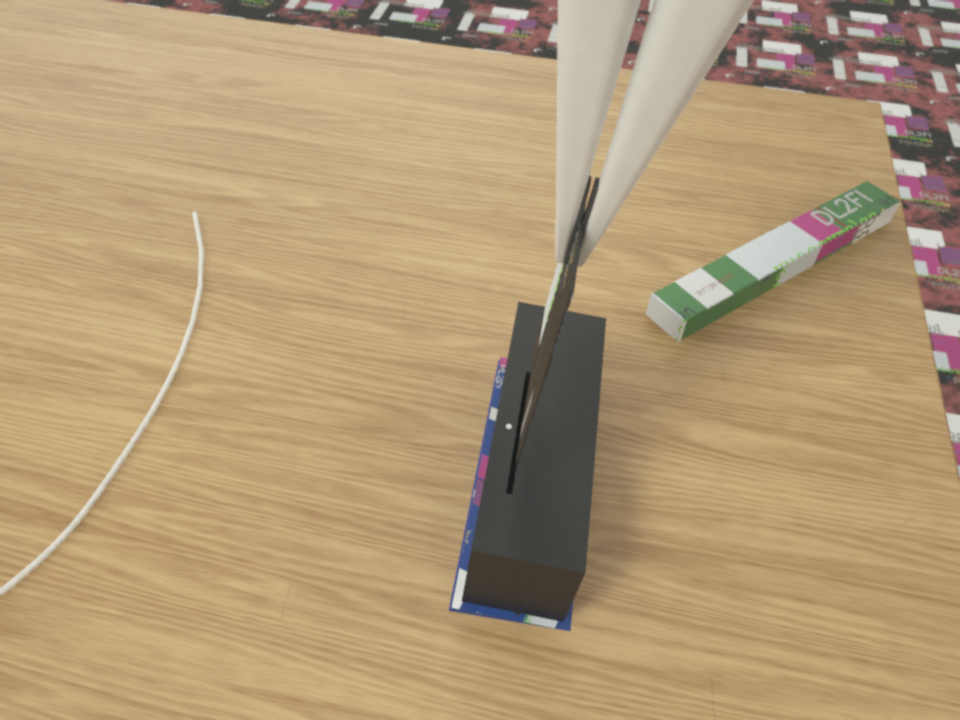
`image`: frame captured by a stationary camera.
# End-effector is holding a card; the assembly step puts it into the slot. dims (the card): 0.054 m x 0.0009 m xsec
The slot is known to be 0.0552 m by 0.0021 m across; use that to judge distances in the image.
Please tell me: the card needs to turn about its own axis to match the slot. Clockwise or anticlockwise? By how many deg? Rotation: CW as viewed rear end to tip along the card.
0°
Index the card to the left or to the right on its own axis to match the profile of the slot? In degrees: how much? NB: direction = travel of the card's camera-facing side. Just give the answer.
0°
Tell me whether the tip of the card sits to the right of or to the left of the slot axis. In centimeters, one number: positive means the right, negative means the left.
+0.03
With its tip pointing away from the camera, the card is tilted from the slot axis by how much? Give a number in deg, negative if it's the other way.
+4
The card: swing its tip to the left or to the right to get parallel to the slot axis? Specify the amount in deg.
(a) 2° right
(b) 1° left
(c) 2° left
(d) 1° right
a
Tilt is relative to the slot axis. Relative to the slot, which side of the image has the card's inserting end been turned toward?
Left
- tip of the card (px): (527,397)
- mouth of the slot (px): (519,429)
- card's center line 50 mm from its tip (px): (556,304)
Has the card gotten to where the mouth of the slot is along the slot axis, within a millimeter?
no
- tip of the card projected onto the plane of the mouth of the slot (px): (520,428)
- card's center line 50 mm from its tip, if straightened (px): (552,294)
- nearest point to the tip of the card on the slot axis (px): (526,398)
